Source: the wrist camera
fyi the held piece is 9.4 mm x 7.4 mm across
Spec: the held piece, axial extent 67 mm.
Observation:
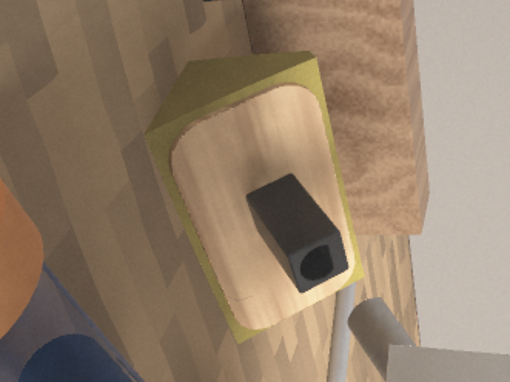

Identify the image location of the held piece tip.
(367, 313)
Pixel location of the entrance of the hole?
(319, 263)
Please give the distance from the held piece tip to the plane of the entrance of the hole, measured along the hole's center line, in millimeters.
25.1 mm
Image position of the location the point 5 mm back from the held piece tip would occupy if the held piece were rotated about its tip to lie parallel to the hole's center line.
(379, 329)
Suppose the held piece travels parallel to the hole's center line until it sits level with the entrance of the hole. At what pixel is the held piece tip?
(313, 243)
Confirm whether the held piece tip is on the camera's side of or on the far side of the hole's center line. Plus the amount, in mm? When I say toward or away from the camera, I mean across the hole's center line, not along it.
Camera's side, 6.6 mm
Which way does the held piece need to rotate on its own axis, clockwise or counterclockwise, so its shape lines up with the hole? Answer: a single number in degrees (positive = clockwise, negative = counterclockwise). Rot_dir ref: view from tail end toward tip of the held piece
-14
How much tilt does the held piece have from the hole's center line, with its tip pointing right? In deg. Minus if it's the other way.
2
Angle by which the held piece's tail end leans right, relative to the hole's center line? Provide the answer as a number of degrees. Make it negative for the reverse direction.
-2
